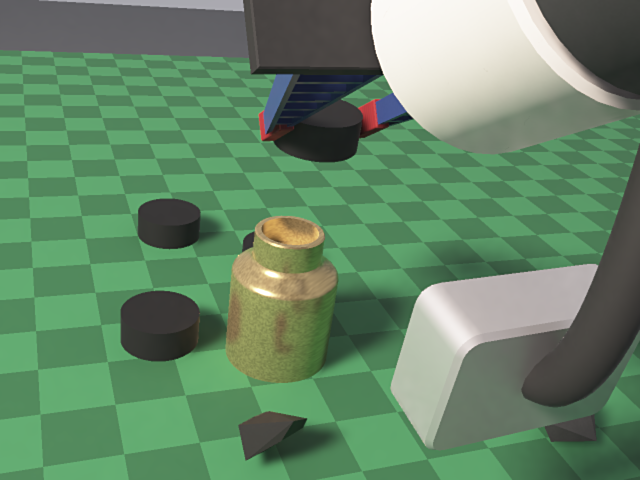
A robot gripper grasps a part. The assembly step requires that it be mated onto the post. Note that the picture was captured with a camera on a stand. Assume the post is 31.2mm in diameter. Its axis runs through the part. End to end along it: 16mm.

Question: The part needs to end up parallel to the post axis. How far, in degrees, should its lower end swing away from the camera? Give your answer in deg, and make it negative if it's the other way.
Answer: -3

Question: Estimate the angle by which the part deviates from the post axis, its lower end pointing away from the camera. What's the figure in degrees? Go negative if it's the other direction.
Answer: 3
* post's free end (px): [290, 230]
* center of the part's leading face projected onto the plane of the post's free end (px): [304, 224]

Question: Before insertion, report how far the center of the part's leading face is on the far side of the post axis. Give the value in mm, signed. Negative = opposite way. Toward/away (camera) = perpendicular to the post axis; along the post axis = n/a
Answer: 8

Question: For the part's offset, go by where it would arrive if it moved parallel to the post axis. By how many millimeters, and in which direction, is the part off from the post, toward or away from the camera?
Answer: 8 mm away from the camera

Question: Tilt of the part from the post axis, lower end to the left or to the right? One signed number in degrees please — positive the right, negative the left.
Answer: -1
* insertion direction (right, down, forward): [-0.12, 0.88, 0.46]
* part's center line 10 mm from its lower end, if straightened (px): [317, 121]
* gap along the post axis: 39 mm
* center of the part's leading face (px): [314, 143]
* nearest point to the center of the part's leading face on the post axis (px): [300, 148]
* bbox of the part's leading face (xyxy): [272, 126, 356, 162]
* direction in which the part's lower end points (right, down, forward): [-0.14, 0.85, 0.51]
